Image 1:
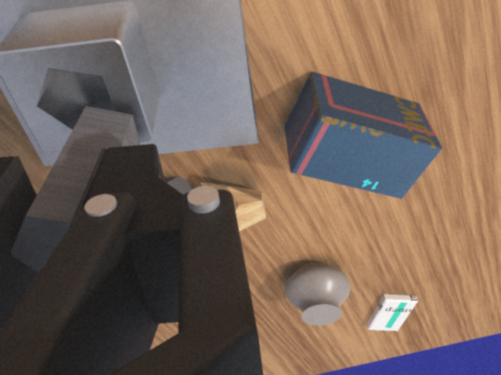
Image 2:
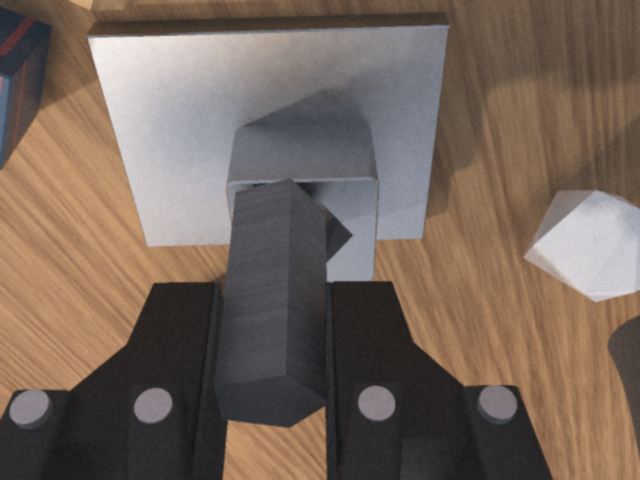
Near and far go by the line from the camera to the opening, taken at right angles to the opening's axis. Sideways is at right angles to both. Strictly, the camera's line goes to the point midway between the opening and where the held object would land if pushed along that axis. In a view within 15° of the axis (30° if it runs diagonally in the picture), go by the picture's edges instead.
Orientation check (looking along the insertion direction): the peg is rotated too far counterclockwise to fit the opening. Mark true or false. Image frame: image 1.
False
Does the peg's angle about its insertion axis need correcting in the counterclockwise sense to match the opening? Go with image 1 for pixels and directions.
Yes.
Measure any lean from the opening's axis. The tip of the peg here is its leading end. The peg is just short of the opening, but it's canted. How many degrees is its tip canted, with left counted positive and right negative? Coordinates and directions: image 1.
-3.6°
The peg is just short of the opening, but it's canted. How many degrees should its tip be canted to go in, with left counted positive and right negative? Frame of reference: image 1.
+3.6°
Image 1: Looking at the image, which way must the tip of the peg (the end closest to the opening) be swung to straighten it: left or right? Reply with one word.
left
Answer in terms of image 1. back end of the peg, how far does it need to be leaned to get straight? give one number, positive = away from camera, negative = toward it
+6.0°
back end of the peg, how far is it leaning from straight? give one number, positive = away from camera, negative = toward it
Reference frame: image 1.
-6.0°
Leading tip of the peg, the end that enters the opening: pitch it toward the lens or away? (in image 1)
Toward the lens
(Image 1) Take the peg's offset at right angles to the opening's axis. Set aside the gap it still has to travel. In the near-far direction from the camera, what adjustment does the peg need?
Move it nearer the camera.
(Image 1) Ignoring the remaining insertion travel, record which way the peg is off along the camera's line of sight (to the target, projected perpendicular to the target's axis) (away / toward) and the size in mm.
Away, 4.7 mm
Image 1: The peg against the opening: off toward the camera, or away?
away
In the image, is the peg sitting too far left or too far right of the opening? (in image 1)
Right
